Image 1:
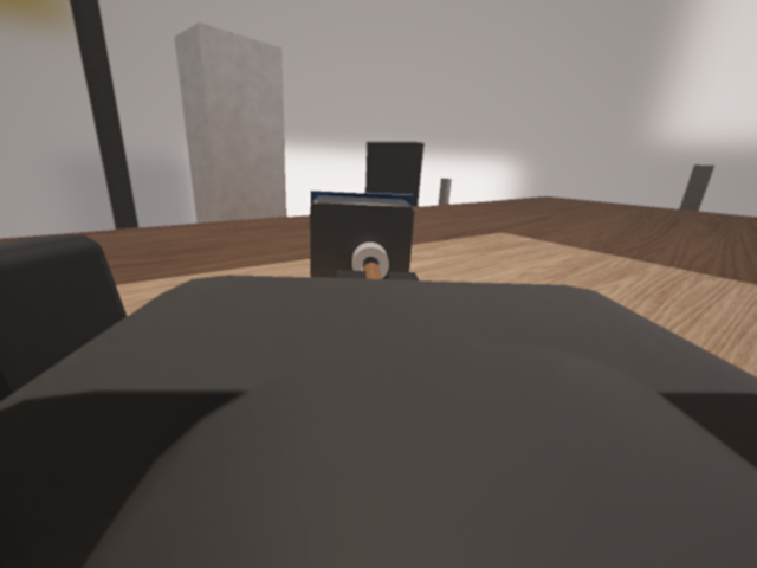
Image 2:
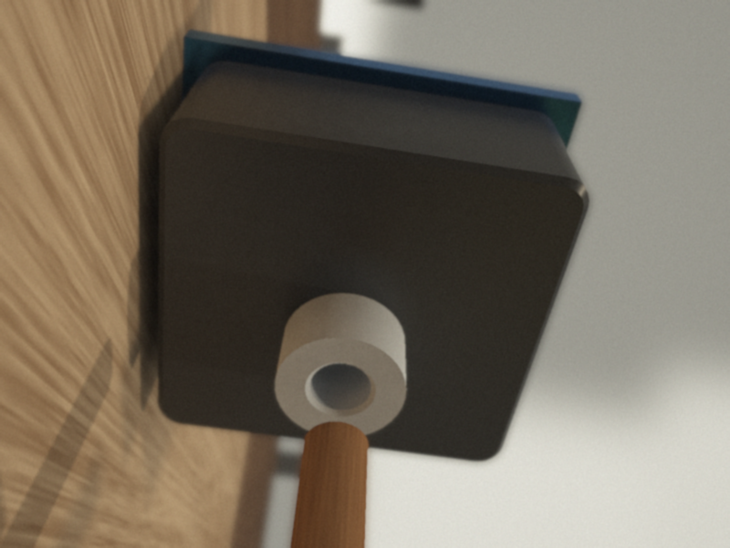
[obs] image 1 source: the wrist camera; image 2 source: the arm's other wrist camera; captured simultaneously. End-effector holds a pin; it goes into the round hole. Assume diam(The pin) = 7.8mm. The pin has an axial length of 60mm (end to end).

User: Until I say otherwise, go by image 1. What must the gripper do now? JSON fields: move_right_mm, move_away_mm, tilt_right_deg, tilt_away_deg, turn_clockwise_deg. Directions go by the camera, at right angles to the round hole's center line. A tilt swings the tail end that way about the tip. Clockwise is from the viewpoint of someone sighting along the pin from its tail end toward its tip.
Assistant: {"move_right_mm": 0.1, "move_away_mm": 0.0, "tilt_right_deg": 0, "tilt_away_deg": 0, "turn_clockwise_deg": 0}
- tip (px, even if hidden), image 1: (371, 270)
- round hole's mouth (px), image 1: (370, 265)
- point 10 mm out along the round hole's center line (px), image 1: (371, 271)
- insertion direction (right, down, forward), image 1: [-0.07, -0.33, 0.94]
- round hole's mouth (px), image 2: (340, 390)
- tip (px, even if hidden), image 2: (336, 439)
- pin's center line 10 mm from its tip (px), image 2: (331, 505)
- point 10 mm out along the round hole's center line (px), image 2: (335, 445)
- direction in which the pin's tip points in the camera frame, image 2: [0.02, -0.54, 0.84]
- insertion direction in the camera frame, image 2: [0.02, -0.54, 0.84]
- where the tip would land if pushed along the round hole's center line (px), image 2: (340, 389)
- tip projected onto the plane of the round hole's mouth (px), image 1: (370, 265)

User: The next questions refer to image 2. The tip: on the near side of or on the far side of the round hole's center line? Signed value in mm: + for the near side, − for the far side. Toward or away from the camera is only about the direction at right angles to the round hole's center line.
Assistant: 0
